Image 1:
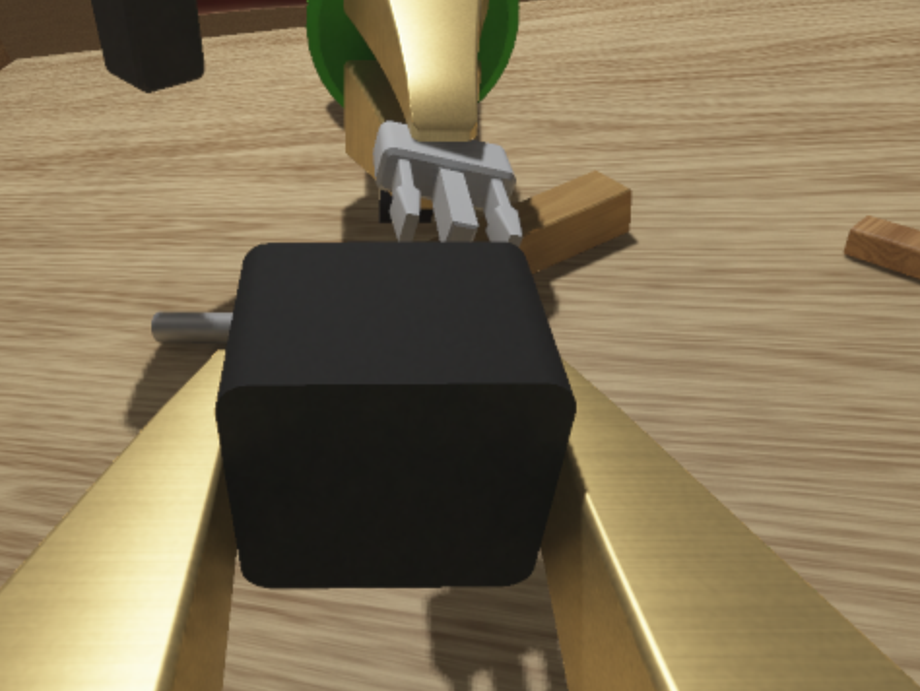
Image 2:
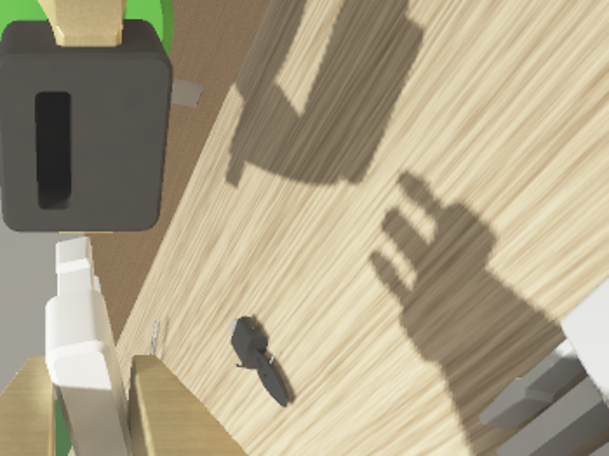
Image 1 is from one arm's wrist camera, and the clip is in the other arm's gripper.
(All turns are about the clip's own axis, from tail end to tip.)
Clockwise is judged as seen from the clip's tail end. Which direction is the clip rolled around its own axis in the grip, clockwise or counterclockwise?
Counterclockwise
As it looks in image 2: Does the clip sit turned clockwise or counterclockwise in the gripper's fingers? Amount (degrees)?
Counterclockwise, 13°
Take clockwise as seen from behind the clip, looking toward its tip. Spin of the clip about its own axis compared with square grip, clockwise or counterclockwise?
Counterclockwise
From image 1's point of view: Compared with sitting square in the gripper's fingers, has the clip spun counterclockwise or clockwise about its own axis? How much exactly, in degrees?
Clockwise, 13°
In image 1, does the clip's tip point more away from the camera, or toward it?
Toward
